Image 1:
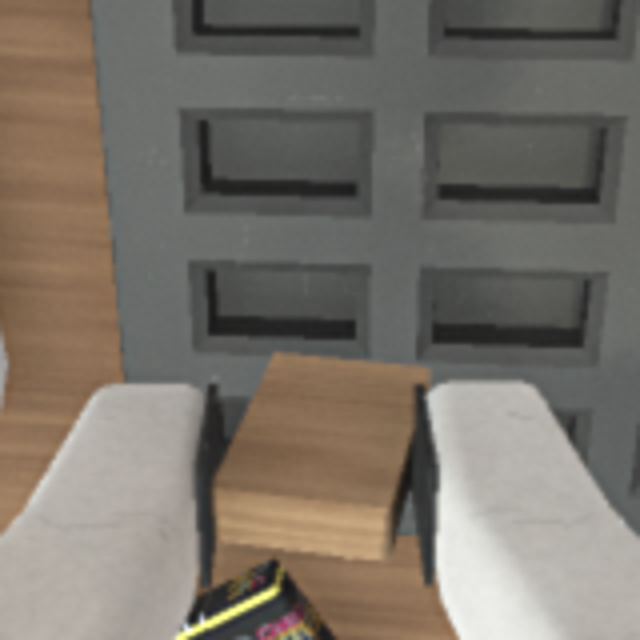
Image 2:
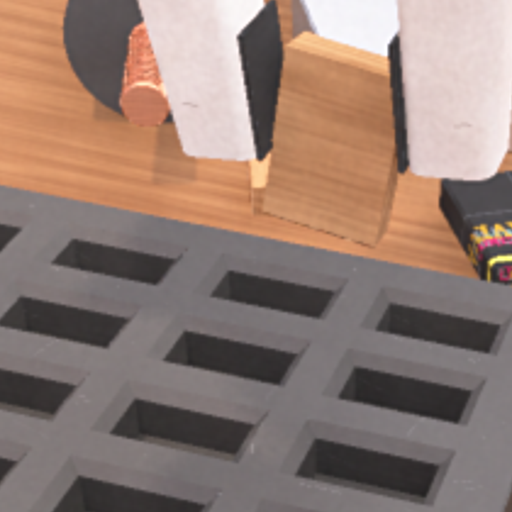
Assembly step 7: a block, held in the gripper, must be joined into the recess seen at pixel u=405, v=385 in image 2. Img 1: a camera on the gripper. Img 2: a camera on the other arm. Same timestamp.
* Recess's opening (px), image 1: (279, 310)
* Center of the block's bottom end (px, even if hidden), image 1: (353, 382)
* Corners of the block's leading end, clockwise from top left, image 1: (281, 354), (426, 368), (425, 410), (283, 395)
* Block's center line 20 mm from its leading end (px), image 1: (301, 523)
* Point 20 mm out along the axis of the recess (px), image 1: (252, 389)
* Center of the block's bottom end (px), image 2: (325, 224)
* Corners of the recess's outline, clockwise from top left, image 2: (354, 356), (473, 381), (458, 416), (336, 390)
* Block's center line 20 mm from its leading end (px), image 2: (353, 59)
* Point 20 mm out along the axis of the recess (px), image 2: (409, 255)
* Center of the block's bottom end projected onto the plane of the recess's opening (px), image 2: (327, 383)
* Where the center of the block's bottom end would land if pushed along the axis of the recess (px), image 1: (370, 288)

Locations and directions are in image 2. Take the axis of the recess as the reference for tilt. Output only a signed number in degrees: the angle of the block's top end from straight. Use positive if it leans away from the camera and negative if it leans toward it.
6

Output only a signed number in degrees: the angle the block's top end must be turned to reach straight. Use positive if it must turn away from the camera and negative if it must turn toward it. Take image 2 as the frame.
-6

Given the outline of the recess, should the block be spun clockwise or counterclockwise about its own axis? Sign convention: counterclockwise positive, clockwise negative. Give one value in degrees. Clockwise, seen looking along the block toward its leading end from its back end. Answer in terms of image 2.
0

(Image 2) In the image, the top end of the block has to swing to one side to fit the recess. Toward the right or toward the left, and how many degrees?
Toward the left, 10°

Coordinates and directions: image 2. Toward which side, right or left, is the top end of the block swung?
right

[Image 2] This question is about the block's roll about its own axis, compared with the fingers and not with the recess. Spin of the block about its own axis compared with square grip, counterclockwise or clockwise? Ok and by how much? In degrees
Counterclockwise, 2°

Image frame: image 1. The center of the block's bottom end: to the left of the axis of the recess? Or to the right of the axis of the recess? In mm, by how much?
Right, 8.8 mm

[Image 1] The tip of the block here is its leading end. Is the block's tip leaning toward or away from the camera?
It's leaning toward the camera.
